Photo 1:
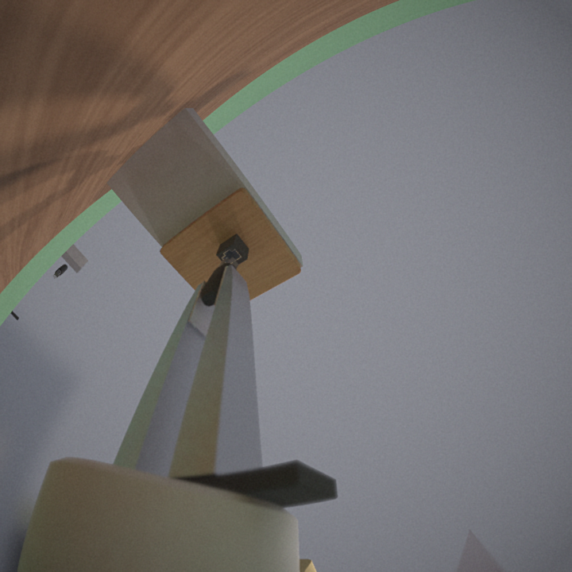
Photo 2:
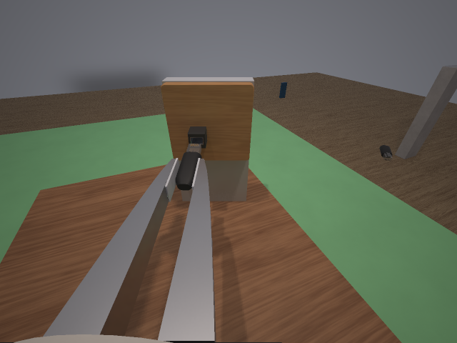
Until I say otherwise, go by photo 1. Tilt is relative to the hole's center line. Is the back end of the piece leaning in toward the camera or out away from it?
toward
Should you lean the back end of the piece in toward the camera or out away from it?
away
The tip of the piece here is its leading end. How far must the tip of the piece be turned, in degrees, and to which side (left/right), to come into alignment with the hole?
5 degrees, left
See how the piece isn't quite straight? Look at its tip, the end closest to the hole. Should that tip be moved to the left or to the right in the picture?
Left
